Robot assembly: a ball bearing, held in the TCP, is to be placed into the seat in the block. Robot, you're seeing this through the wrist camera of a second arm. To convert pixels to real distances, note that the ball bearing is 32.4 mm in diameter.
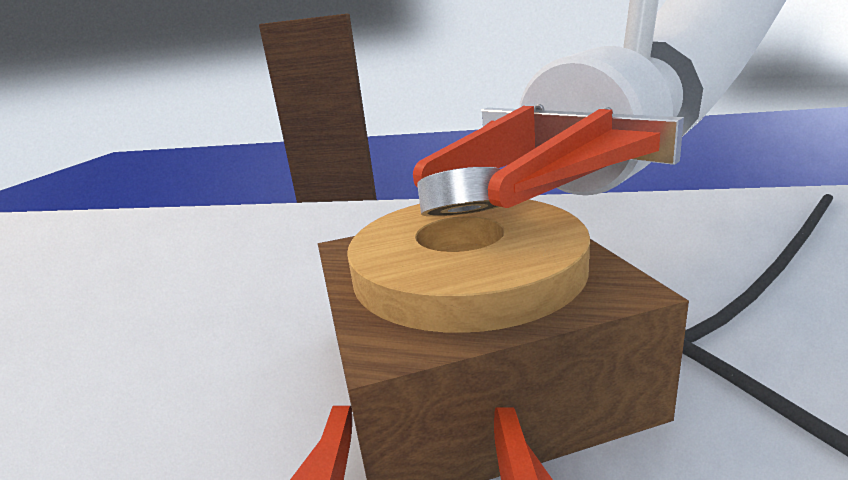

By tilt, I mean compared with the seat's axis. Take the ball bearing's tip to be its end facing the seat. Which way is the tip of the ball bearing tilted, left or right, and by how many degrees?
Right, 3 degrees
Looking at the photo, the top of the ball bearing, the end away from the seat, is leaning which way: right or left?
left
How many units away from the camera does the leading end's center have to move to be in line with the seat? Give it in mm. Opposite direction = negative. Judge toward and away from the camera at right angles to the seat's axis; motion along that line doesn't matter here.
-2
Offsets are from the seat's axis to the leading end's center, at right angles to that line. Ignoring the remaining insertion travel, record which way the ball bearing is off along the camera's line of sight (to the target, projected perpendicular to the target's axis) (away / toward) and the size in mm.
Away, 2 mm
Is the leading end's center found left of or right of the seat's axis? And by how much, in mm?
2 mm right
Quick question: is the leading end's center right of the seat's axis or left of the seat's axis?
right
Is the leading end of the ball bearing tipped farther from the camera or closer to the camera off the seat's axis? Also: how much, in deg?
28 deg closer
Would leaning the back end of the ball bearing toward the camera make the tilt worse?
No
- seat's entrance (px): (459, 232)
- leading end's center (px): (464, 208)
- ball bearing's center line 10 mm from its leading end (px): (460, 182)
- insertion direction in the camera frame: [0.10, 0.91, 0.40]
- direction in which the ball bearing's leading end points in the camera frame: [0.12, 0.99, -0.08]
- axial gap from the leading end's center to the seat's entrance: 8 mm
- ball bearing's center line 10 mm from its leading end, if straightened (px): (462, 183)
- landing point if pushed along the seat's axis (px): (465, 229)
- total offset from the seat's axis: 3 mm
